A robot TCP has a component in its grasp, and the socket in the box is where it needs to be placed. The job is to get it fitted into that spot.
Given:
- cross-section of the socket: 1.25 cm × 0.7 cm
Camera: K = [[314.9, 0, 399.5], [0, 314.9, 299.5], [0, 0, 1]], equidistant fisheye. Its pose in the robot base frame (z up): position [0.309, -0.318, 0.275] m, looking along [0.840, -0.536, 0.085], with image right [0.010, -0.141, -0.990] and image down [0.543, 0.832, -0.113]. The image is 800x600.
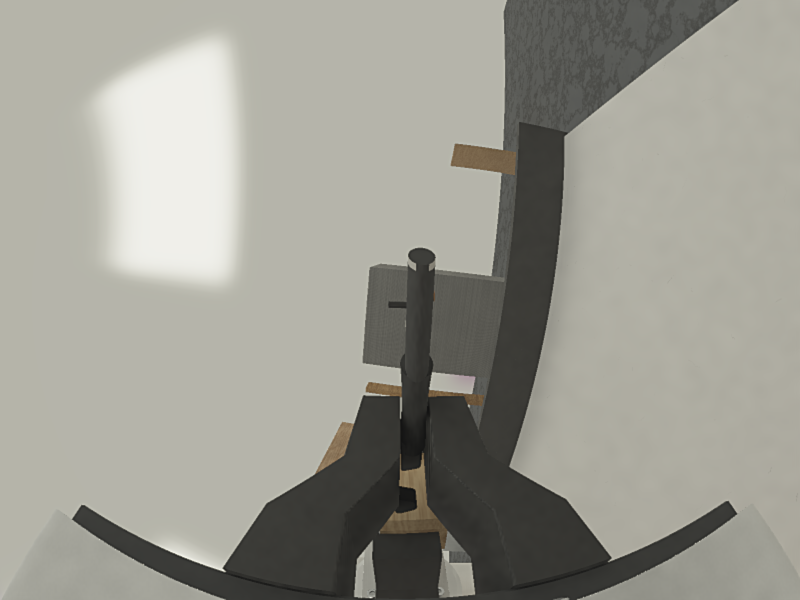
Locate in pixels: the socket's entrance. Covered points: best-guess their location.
[405, 499]
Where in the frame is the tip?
[411, 457]
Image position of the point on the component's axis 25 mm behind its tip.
[415, 390]
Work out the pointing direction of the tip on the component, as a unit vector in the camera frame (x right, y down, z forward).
[-0.02, 0.93, 0.37]
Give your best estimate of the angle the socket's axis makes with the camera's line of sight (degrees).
40
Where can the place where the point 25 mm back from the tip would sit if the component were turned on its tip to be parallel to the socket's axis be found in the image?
[411, 383]
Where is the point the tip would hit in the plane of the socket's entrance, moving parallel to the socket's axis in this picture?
[410, 499]
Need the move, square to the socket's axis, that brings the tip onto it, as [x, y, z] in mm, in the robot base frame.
[0.2, 0.0, 1.5]
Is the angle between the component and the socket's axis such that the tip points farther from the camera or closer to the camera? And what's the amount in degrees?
8 deg farther
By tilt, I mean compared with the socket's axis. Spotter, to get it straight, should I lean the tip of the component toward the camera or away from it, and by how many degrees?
Toward the camera, 8°
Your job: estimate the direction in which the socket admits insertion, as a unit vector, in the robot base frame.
[0.73, 0.68, -0.10]
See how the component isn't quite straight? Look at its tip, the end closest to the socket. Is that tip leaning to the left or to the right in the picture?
Left
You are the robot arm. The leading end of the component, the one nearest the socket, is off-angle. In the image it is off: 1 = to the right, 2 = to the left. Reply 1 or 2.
2
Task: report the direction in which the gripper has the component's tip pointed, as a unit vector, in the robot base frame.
[0.81, 0.58, -0.06]
